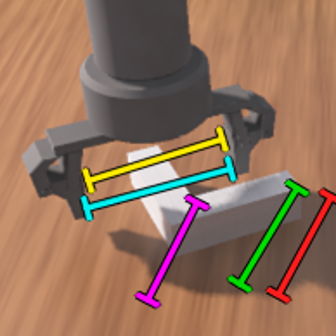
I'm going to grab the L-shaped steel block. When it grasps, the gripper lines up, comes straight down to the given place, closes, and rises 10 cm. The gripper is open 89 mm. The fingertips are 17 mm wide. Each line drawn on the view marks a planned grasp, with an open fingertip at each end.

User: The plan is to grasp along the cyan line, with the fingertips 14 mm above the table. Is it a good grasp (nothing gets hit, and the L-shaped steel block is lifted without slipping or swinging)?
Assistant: Yes.
